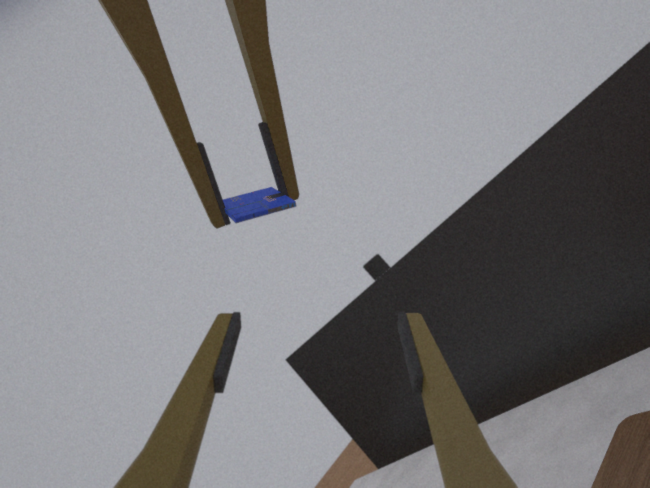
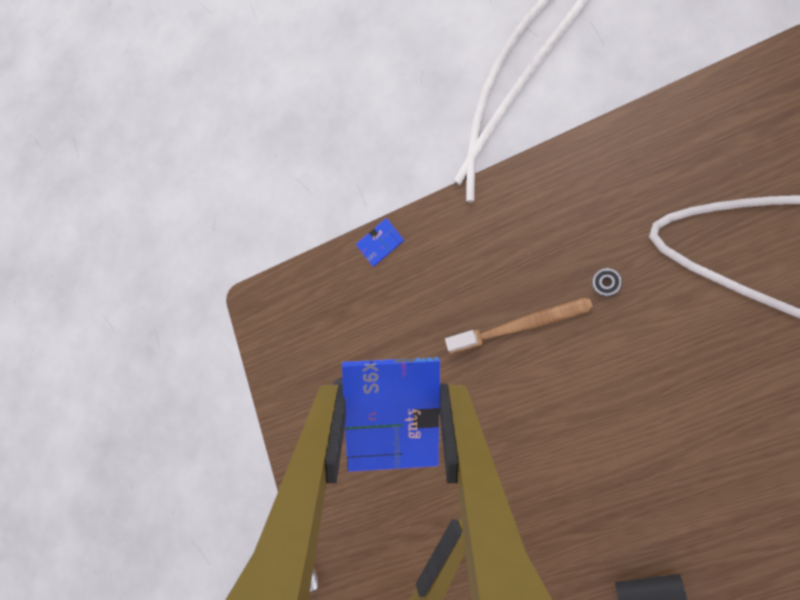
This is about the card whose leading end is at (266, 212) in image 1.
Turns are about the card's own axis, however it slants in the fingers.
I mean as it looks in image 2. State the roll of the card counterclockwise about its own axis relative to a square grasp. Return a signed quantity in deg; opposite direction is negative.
5
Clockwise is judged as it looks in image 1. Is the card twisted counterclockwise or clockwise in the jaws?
clockwise
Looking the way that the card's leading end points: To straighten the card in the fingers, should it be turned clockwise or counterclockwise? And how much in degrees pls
clockwise, 5°
